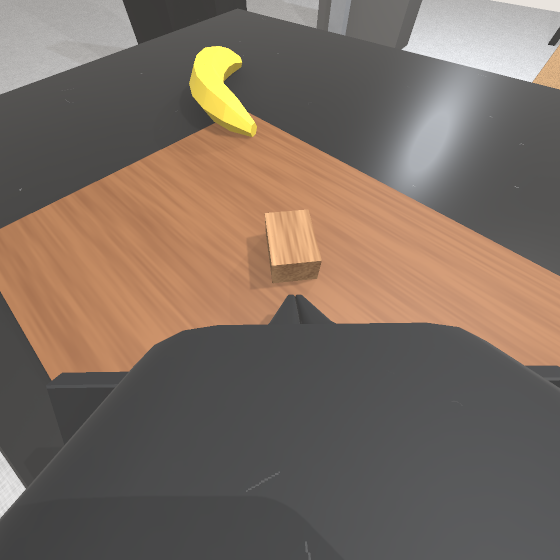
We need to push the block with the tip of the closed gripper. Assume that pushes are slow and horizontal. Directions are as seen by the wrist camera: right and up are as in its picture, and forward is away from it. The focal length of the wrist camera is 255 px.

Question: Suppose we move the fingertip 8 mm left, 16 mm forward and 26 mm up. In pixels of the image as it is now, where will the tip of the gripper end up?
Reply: (279, 262)

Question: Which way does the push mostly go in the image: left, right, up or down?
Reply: up

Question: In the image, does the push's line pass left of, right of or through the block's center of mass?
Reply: Left of it

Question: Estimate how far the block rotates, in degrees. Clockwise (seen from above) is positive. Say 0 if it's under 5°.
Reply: 15

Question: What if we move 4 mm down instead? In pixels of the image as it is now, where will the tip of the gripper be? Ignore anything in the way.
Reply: (294, 317)
